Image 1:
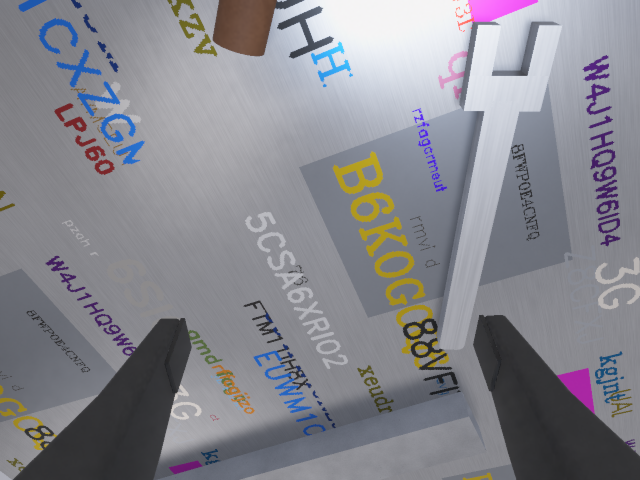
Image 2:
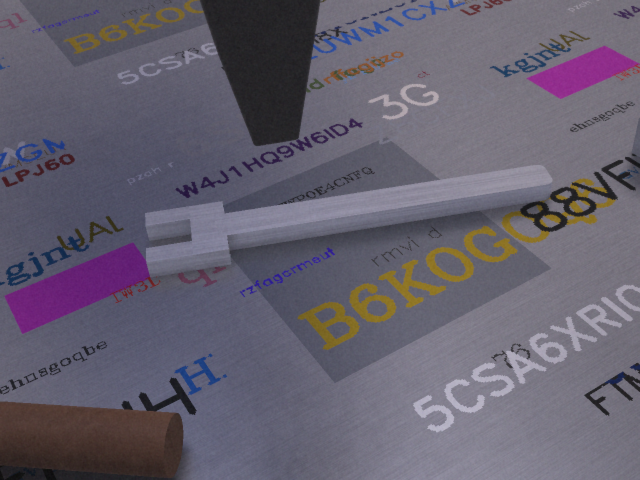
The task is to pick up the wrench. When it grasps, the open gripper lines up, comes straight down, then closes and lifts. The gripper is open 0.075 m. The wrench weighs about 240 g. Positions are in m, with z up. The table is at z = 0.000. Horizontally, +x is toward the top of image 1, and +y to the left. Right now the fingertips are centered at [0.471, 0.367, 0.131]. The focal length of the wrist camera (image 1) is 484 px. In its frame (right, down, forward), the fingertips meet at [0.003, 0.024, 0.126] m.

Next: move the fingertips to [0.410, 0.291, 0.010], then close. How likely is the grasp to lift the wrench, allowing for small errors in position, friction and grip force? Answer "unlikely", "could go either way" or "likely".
could go either way
